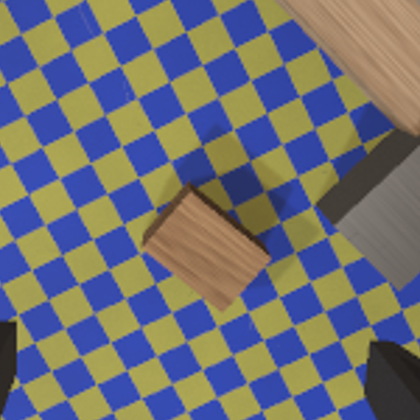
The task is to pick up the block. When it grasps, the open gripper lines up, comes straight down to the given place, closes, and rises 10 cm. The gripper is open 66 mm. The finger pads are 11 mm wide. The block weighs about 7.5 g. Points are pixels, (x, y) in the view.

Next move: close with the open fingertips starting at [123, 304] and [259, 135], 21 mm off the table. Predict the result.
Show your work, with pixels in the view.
Way in: clear.
Between the pads: nothing. They close 5 mm short of it.
Answer: The fingers miss it, and close on air.
